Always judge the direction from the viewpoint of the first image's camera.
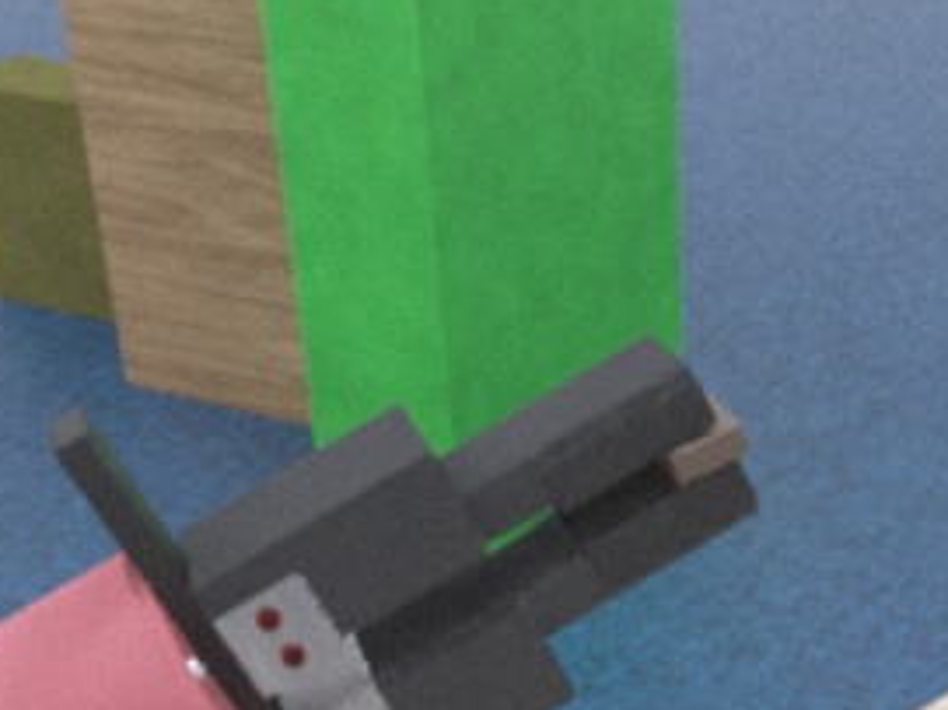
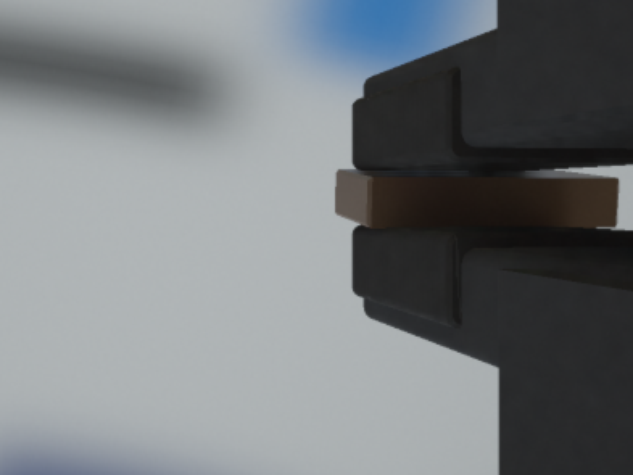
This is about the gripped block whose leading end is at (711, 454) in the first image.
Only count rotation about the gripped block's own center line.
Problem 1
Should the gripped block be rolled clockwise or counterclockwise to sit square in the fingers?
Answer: Counterclockwise

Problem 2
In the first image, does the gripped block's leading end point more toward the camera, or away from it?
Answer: Toward

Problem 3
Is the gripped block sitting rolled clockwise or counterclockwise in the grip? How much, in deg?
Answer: Clockwise, 5.5 deg
